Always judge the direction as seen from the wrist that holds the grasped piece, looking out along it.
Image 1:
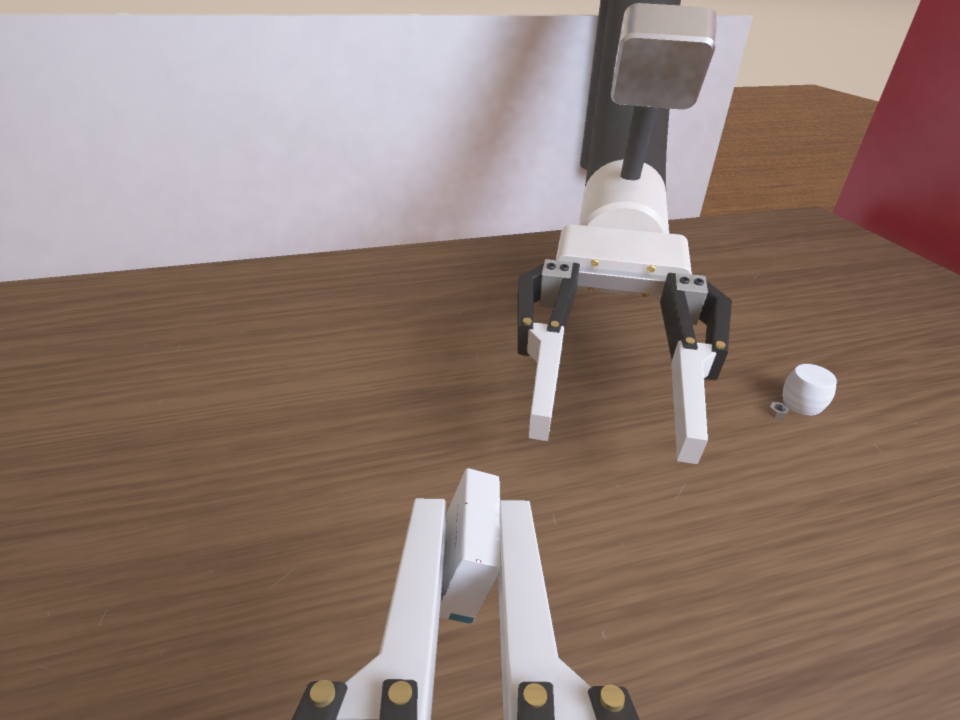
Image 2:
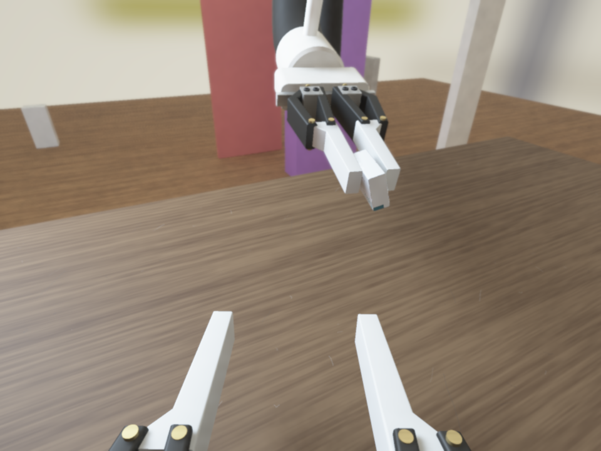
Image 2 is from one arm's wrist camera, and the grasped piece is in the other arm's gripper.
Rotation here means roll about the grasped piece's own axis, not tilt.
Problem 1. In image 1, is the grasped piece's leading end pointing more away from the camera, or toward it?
Away
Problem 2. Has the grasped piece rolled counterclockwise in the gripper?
No
